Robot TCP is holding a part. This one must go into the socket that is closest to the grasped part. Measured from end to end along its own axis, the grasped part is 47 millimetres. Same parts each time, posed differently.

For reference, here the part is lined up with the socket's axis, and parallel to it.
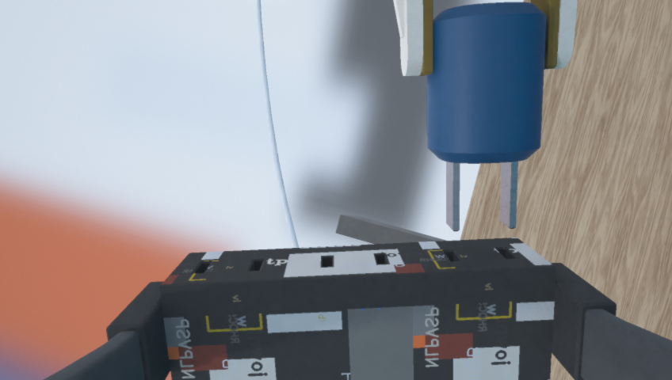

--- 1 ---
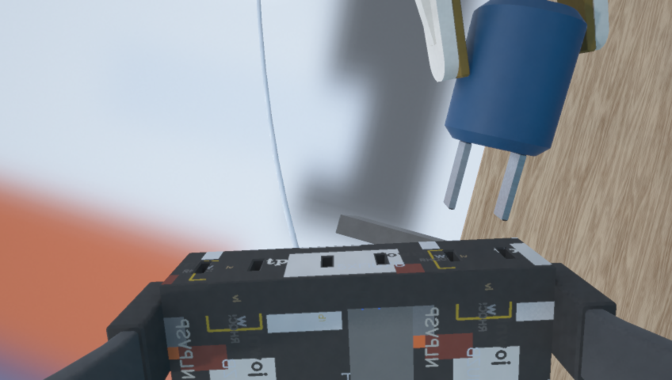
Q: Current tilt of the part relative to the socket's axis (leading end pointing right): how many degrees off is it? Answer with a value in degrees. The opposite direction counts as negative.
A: -14
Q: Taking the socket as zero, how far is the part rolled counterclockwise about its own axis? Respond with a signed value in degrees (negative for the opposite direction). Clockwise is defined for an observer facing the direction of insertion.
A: -3
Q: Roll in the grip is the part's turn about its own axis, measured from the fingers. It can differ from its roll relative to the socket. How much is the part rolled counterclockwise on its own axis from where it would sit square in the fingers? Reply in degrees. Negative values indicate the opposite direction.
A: -10
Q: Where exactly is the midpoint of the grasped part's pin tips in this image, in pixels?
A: (474, 212)
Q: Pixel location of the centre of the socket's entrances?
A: (479, 254)
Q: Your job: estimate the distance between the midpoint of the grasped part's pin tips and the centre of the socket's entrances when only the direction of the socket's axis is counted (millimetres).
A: 9 mm

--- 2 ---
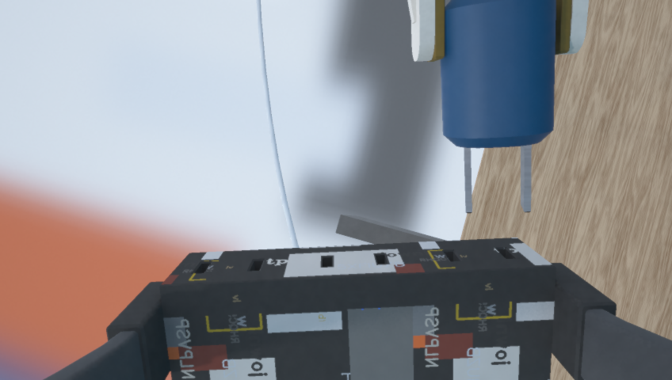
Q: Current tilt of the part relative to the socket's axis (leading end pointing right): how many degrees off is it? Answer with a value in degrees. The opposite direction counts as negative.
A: 2
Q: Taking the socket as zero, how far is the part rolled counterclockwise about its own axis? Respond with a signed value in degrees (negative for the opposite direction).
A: -15
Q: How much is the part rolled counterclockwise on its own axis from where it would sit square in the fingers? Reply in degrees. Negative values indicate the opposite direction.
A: -15
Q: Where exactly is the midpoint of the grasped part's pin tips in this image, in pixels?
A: (496, 209)
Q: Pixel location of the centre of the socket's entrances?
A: (479, 254)
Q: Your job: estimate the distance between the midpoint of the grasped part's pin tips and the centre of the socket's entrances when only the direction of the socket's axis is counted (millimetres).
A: 10 mm

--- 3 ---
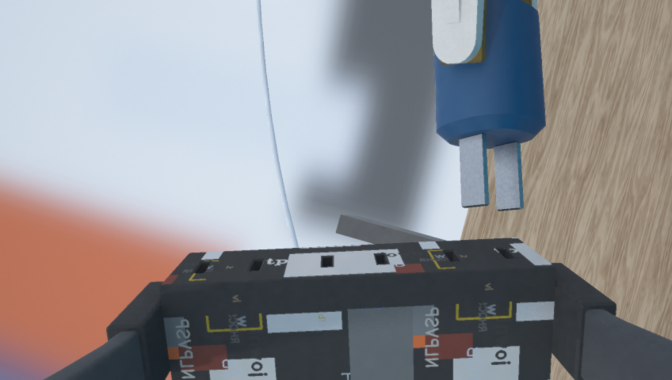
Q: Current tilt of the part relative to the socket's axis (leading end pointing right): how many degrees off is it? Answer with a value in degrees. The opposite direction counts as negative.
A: 4
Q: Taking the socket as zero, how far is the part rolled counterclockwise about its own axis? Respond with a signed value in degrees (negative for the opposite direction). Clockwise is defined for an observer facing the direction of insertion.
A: 35
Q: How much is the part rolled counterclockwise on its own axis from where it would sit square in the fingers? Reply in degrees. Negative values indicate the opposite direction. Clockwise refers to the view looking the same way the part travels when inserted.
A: -13
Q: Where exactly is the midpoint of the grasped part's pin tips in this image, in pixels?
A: (493, 208)
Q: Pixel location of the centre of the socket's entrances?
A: (479, 254)
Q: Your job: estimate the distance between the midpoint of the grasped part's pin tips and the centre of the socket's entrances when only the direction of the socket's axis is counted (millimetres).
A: 11 mm

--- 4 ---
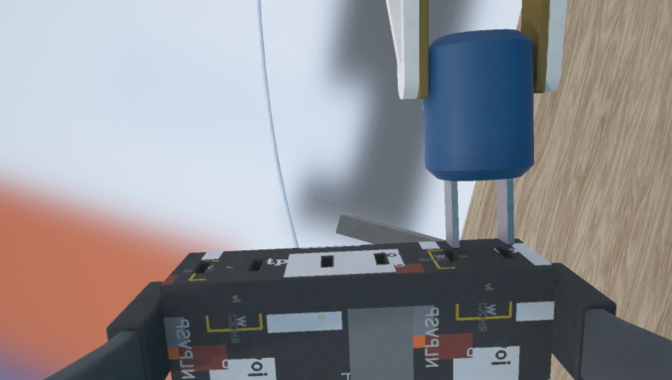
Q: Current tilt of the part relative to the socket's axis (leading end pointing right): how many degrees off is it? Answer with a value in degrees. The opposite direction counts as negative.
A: 2
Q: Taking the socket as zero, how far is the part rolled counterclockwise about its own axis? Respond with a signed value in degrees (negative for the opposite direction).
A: 1
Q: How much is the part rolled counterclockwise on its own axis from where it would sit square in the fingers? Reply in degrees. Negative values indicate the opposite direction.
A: 0
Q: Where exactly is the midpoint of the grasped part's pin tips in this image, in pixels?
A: (479, 244)
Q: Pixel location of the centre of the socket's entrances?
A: (479, 254)
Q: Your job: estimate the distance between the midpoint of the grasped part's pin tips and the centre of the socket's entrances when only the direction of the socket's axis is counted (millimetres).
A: 2 mm

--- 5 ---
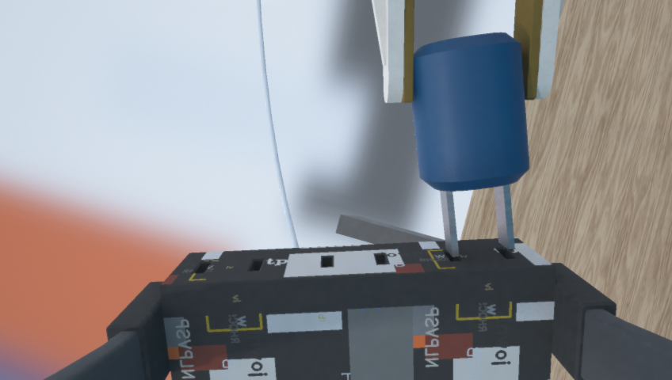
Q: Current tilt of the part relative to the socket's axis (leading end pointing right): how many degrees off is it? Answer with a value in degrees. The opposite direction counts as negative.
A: 6
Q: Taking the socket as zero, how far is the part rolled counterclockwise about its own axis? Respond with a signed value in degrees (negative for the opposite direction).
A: 0
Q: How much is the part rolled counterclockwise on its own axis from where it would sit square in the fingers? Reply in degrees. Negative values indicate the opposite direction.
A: 0
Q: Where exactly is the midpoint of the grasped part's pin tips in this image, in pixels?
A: (479, 250)
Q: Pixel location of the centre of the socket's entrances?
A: (479, 254)
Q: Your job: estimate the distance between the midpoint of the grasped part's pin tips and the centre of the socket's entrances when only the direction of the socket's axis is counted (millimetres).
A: 1 mm

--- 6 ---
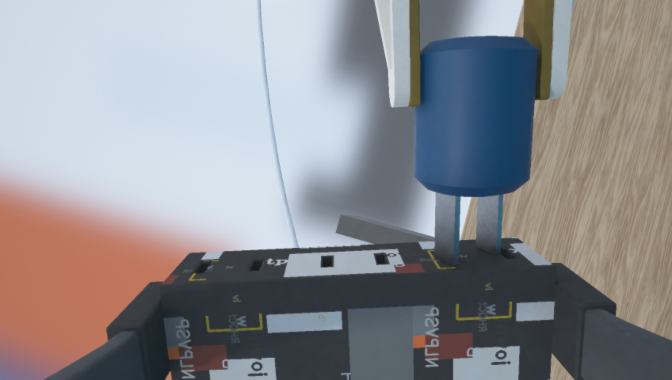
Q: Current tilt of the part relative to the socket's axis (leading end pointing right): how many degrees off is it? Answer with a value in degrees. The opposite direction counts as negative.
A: -1
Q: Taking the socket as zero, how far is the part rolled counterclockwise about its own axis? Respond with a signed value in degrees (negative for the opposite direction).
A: 28
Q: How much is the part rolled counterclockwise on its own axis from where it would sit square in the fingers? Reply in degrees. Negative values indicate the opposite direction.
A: 28
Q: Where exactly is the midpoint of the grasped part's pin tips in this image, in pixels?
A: (467, 256)
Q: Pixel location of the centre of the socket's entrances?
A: (479, 254)
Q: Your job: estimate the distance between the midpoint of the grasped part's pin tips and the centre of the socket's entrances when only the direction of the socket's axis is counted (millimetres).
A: 0 mm

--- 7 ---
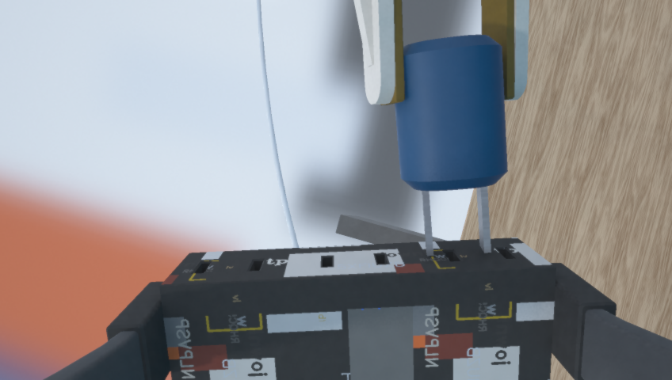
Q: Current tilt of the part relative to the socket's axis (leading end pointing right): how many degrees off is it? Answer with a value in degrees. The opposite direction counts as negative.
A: 4
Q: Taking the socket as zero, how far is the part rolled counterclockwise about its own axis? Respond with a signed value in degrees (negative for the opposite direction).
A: -9
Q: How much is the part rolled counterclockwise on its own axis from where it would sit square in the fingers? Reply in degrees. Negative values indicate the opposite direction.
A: -24
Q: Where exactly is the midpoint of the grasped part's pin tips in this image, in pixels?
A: (457, 251)
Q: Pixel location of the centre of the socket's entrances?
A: (479, 254)
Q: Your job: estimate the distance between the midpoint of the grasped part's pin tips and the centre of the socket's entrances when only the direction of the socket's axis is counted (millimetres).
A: 1 mm
